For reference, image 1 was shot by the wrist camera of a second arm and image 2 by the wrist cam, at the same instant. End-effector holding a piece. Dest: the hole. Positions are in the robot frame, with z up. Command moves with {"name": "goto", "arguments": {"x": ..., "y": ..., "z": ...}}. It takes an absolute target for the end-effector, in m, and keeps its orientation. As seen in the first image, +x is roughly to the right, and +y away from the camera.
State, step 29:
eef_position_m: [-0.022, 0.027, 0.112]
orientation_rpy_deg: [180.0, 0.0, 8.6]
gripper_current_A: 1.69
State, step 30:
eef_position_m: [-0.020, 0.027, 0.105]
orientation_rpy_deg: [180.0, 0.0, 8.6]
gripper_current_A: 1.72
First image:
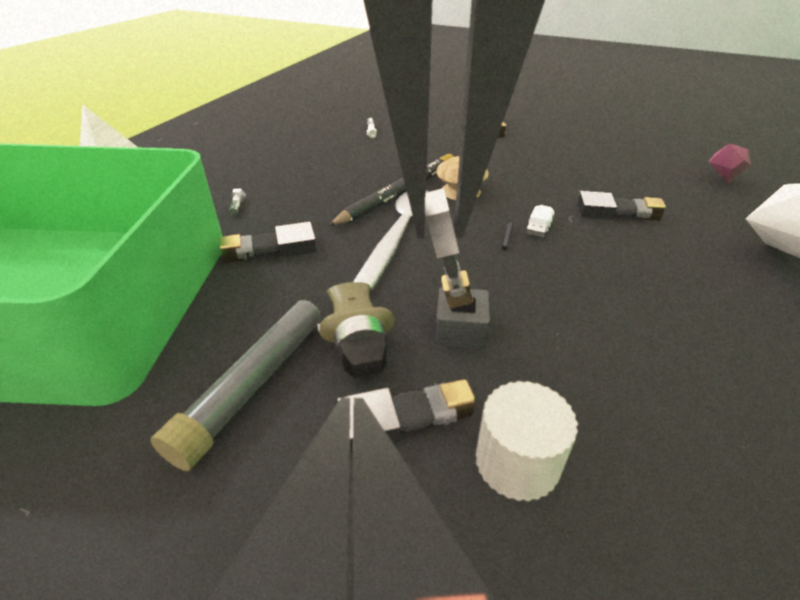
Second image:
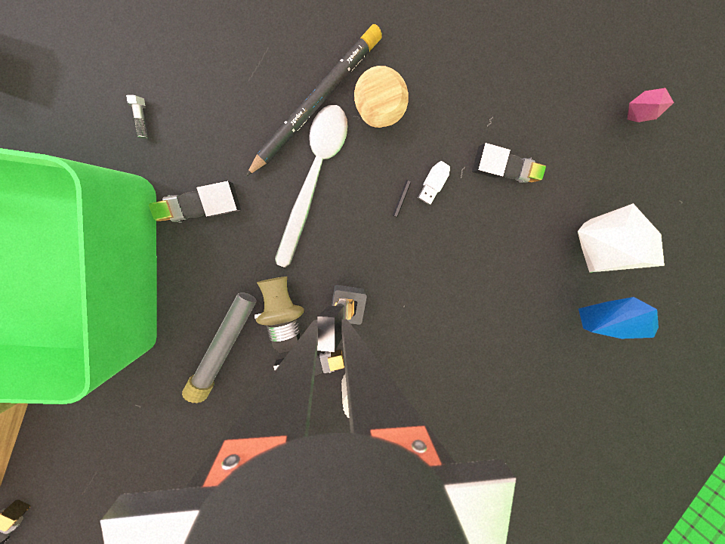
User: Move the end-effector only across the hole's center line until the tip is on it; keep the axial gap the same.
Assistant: {"name": "goto", "arguments": {"x": -0.018, "y": 0.025, "z": 0.105}}
